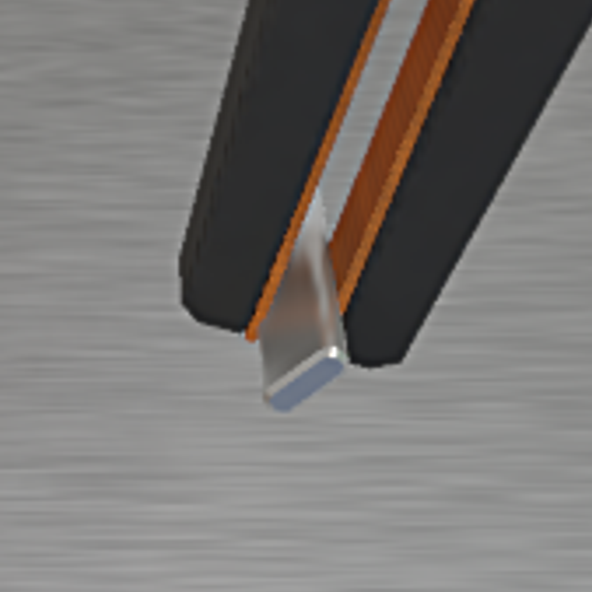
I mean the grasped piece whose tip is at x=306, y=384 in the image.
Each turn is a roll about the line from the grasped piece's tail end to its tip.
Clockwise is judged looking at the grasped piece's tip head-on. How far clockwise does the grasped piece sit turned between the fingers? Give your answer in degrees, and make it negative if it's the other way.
30
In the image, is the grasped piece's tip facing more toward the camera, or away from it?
toward
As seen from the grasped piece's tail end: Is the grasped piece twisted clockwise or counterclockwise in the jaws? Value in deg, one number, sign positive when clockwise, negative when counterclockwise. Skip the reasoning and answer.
-30
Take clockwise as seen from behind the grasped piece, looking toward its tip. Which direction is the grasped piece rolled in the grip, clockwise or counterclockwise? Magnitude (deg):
counterclockwise, 30°
